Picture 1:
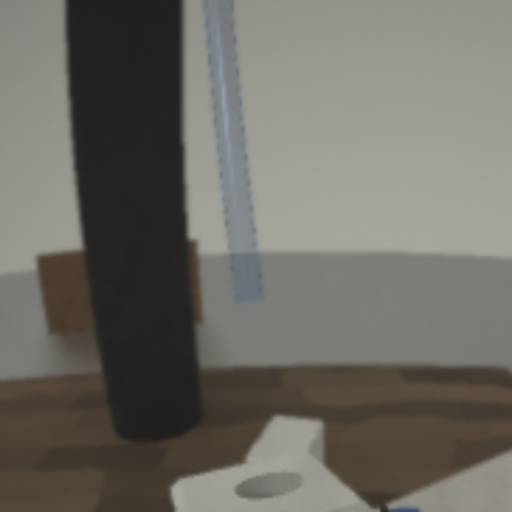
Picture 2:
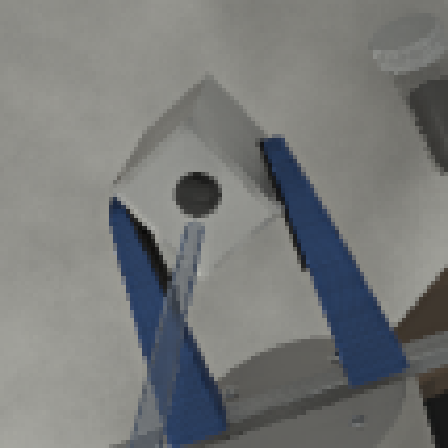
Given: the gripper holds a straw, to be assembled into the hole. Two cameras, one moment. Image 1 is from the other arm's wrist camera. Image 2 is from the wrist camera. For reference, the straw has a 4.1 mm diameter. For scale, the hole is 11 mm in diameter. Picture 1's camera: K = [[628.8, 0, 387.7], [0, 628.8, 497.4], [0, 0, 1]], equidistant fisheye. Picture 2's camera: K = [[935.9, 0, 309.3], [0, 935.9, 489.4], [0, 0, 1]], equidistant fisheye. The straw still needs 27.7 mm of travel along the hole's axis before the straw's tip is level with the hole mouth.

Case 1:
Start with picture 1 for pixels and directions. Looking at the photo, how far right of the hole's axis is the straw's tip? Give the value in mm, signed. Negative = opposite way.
1.3
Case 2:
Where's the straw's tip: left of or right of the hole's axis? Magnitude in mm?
1.3 mm right
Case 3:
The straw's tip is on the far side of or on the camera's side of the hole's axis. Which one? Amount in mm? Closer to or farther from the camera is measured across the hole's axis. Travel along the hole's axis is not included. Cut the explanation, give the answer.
0.4 mm to the camera's side
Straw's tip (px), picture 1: (250, 300)
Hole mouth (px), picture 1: (269, 484)
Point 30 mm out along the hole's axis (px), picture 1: (238, 286)
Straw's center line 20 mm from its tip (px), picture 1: (233, 162)
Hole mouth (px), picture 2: (197, 194)
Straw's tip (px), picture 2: (194, 230)
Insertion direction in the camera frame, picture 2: [-0.04, -0.56, 0.83]
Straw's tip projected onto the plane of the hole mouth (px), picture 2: (203, 193)
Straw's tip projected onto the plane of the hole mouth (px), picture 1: (278, 484)
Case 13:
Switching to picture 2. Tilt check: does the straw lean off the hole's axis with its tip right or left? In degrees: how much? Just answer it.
0 degrees
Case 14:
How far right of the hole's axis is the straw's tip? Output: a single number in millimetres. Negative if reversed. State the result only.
1.2
